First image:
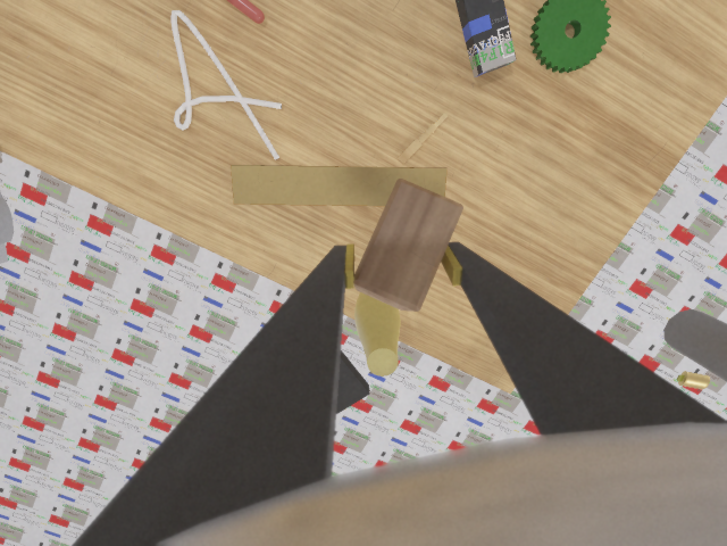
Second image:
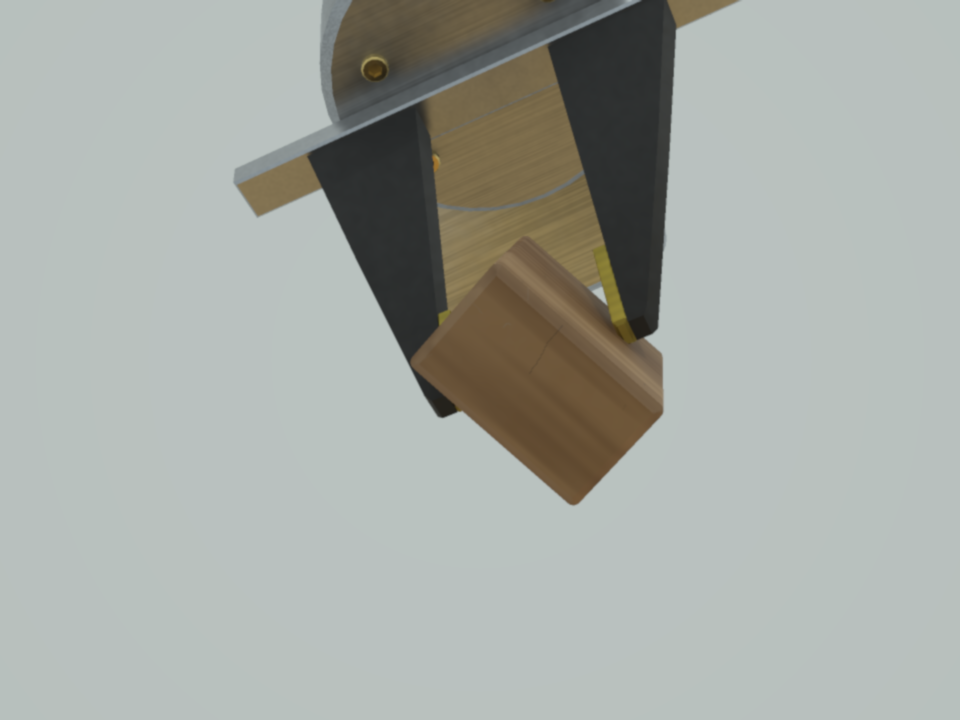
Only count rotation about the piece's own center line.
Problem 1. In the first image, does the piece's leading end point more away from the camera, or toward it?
away
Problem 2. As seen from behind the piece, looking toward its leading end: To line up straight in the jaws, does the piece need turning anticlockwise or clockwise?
anticlockwise
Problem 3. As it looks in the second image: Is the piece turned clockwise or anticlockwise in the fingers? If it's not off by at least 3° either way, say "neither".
anticlockwise
